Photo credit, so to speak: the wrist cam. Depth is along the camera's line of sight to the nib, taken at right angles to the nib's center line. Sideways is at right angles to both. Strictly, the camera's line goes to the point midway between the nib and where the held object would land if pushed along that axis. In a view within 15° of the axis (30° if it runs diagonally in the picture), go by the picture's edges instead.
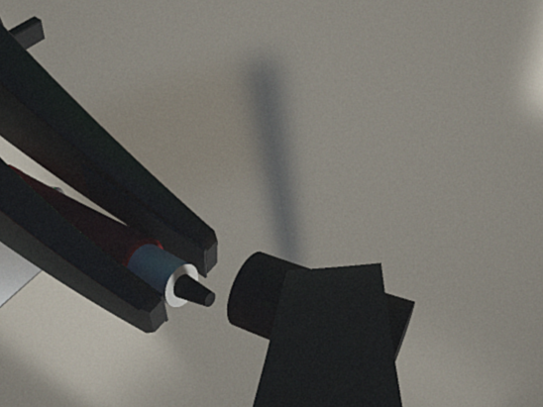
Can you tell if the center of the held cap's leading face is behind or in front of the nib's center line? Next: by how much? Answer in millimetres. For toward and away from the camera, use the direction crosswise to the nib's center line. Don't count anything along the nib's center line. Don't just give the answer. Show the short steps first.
Leading end at [246, 288], nib at [210, 299]
Gap along the axis ≈ 11.5 mm
Pushed straight on, it lands at [203, 269]
Its miss has a component of 19.6 px toward the viewer
Scale that way ≈ 2.64 px/mm
Offset = 19.6 / 2.64 = 7.4 mm
Final answer: 7.4 mm in front
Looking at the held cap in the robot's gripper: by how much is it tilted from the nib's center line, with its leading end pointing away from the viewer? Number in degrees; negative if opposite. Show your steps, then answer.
If it were straight, the held cap would be seen about 60° from end-on
It's seen about 70° from end-on
Its rear end leans 70 - 60 = 10° away from the viewer, so its leading end points toward the viewer
Final answer: -10
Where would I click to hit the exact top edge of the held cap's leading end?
[261, 251]
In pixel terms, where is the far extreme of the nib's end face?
[214, 301]
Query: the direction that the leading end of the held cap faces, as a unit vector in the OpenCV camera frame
[-0.90, -0.22, 0.38]
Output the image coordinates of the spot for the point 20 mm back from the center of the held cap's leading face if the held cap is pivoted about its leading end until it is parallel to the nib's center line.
[335, 324]
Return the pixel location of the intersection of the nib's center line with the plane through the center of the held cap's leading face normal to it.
[251, 319]
